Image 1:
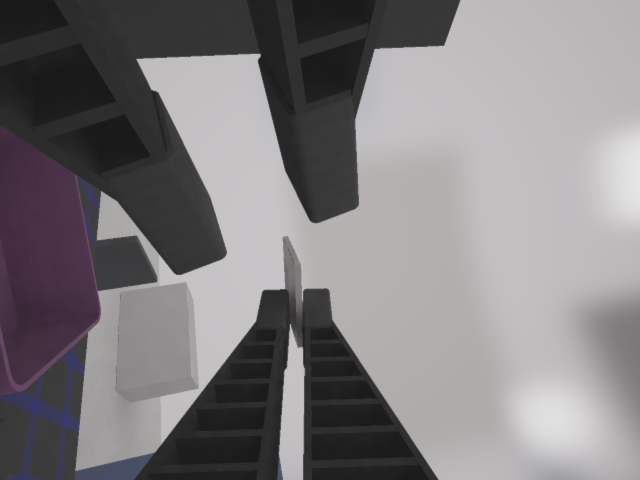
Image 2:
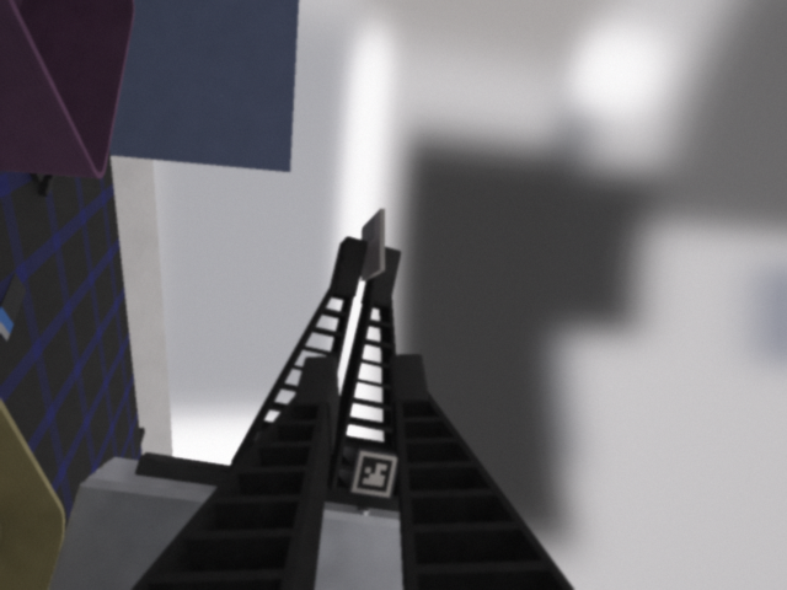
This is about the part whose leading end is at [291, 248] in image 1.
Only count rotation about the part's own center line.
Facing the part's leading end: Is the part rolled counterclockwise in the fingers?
yes

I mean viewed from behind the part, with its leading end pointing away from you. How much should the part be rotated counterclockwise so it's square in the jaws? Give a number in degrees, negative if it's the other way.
+12

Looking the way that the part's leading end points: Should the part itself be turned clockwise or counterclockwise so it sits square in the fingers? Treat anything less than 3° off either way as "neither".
counterclockwise
